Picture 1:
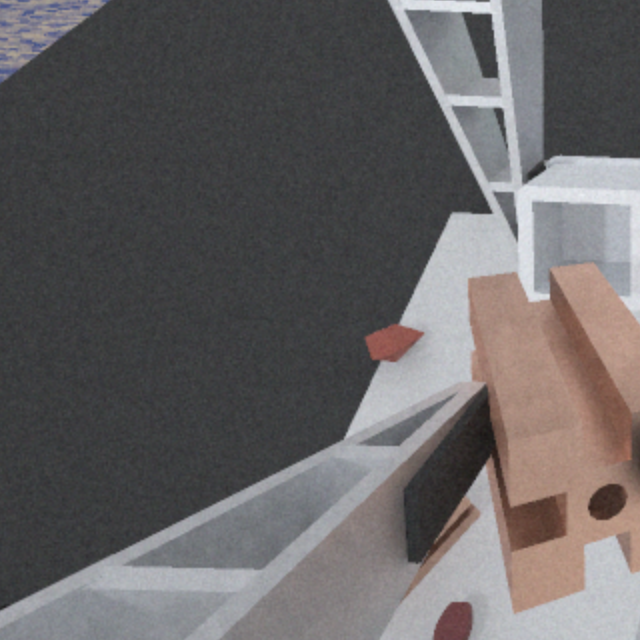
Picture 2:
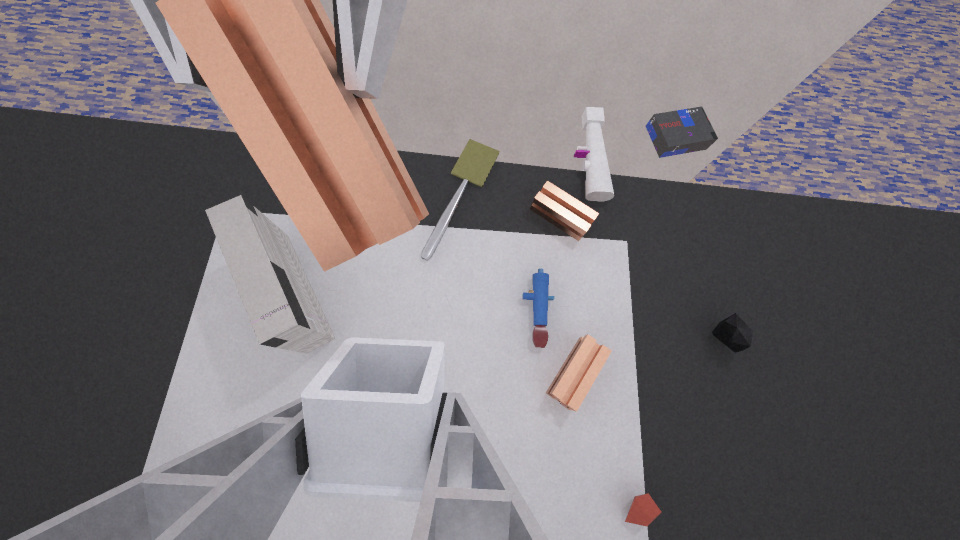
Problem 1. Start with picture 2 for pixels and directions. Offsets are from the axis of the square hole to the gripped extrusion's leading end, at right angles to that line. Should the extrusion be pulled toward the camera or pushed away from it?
pulled
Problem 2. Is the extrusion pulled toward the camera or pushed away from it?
pushed
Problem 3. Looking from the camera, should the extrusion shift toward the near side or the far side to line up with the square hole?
Near side
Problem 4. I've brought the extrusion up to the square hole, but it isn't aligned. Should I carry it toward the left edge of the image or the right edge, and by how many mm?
The left edge, 0.9 mm
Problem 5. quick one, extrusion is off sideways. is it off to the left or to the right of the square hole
to the right
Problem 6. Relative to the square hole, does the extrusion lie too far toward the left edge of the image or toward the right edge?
It lies too far toward the right edge.
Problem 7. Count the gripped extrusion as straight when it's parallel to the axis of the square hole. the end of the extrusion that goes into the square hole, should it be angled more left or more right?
left
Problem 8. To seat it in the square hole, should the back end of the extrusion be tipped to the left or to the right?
right
